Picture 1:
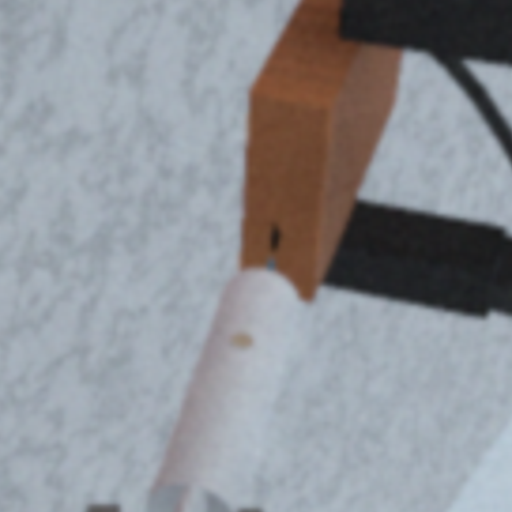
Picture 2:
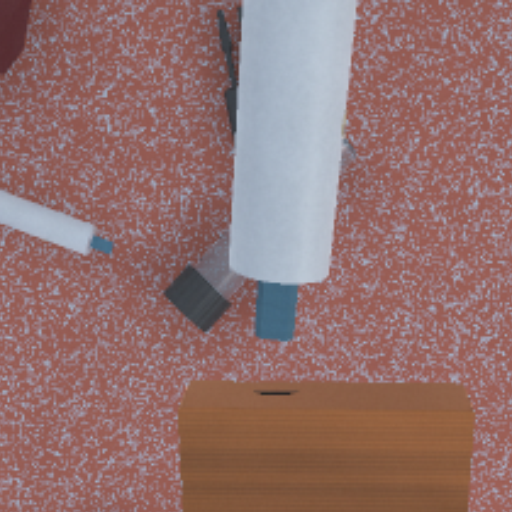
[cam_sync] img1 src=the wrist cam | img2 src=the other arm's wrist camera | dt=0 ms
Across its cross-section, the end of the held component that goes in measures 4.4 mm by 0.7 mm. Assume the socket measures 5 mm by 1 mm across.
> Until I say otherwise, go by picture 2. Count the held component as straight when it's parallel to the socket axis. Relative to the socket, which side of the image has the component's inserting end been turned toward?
Left
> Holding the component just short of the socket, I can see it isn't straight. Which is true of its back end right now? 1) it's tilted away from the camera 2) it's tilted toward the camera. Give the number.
2
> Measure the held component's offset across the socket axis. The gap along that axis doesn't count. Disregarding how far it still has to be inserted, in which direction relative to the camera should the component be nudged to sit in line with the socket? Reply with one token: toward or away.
away
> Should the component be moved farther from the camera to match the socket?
Yes
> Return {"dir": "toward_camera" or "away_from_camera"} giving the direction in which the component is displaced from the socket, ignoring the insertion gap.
{"dir": "toward_camera"}
